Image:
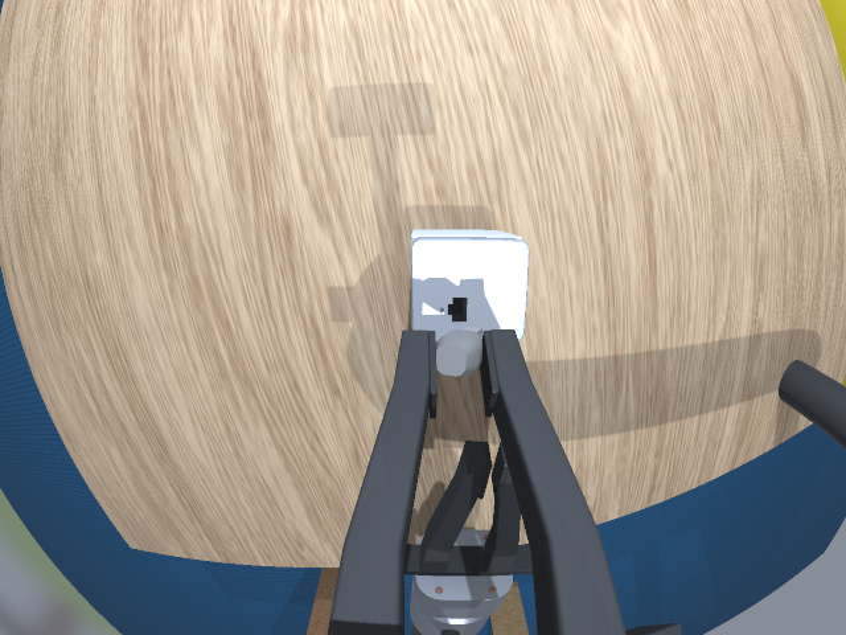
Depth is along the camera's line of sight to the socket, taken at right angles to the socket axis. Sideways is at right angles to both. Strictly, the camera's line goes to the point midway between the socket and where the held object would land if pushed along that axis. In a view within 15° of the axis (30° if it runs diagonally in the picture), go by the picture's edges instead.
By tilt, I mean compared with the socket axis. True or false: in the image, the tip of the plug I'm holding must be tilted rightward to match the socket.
False
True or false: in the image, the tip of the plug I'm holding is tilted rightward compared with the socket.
True
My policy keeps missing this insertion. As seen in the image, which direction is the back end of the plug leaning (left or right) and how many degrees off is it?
Left, 16.5 degrees
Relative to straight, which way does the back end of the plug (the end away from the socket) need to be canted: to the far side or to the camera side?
Far side
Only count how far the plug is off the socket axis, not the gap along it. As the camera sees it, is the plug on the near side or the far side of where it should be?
the far side
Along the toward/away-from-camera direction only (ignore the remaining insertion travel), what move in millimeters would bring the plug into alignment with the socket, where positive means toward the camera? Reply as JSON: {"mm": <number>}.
{"mm": 5.5}
